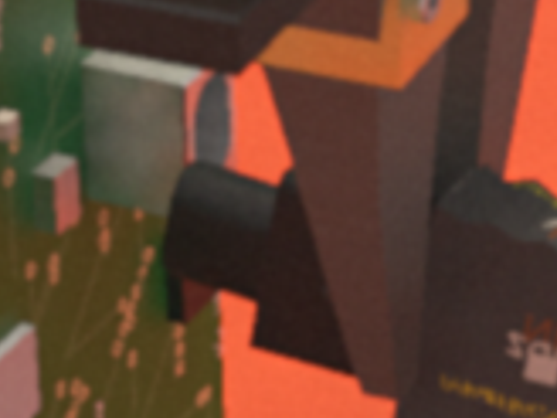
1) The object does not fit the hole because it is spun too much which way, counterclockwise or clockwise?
clockwise

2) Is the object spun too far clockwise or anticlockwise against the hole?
clockwise

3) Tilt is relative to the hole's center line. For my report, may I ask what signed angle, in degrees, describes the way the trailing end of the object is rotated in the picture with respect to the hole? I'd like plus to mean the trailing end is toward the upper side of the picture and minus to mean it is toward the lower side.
-6°

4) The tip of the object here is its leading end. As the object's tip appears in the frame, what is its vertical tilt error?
Tip tilted up

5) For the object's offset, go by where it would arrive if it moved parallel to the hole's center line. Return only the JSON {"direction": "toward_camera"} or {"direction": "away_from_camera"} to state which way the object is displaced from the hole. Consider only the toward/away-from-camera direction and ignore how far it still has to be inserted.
{"direction": "toward_camera"}

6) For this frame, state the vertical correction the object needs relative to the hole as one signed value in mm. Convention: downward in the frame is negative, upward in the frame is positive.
+9.8 mm

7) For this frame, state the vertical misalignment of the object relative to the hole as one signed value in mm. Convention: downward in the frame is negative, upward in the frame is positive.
-9.8 mm

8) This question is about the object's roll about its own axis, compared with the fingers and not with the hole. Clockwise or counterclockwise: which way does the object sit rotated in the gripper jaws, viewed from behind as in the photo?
Clockwise

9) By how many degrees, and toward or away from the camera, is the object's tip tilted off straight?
6 degrees, toward the camera.
